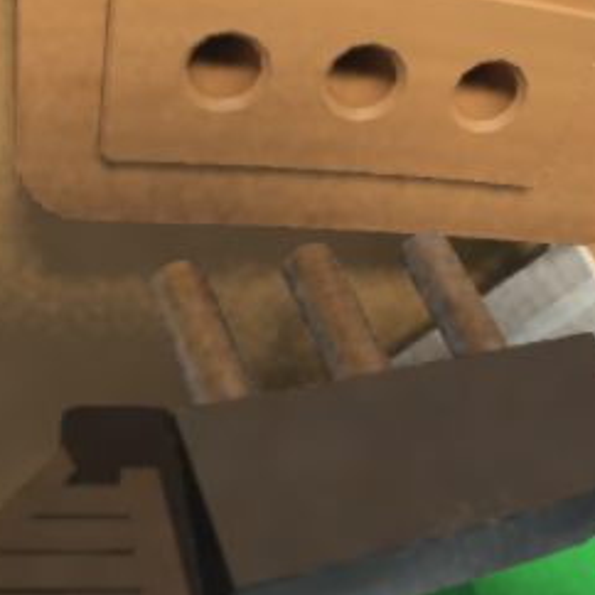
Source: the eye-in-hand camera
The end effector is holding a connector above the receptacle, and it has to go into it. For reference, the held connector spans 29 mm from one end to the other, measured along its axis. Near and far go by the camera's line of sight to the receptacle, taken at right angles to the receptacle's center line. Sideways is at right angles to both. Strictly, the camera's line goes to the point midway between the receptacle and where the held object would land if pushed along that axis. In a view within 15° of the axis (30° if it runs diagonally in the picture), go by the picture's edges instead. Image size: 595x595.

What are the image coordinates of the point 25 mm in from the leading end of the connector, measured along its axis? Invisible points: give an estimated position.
(429,521)

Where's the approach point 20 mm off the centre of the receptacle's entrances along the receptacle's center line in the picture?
(444,241)

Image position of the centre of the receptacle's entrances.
(364,82)

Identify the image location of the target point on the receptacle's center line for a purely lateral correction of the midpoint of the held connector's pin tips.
(392,135)

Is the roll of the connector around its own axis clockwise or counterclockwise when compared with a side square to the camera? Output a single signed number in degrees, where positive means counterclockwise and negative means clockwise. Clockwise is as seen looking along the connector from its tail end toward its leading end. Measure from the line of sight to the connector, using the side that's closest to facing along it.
-33

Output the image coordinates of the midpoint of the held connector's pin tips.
(306,261)

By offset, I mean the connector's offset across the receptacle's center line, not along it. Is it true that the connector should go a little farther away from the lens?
No

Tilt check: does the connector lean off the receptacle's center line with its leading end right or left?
left

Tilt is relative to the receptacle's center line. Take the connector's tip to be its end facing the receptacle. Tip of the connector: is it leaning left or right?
Left.

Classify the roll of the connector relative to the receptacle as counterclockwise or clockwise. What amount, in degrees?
0°

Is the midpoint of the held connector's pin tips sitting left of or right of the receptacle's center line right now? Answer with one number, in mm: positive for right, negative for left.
-10.6

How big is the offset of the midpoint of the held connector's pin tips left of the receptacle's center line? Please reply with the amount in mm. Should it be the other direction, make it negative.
10.6

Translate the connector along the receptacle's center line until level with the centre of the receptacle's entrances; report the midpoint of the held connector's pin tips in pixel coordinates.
(287,205)

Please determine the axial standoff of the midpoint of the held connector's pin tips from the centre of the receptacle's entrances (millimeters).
7.6 mm

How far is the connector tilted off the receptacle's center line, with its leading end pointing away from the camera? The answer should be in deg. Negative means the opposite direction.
-12

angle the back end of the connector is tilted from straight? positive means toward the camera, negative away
-12°
